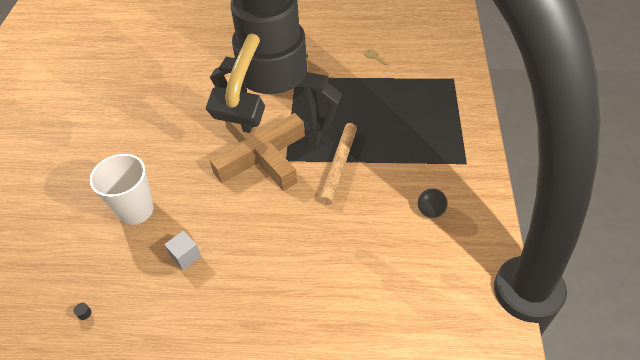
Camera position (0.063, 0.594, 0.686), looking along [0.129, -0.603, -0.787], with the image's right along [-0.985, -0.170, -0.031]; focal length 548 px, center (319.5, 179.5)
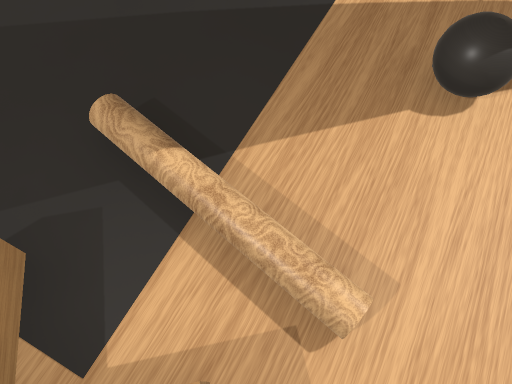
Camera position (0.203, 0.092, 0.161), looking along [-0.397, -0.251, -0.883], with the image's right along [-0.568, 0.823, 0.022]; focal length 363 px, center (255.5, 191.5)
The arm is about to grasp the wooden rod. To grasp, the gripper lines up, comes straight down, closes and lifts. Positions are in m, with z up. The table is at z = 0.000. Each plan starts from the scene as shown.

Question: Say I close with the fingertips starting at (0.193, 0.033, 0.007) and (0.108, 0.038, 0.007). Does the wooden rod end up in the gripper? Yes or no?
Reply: Yes

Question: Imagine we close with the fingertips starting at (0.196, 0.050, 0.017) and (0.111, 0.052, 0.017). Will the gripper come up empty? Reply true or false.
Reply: true

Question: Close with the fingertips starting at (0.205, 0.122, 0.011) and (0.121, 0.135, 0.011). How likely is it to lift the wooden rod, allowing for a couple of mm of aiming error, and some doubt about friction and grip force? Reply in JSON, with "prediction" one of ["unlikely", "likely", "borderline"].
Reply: {"prediction": "unlikely"}
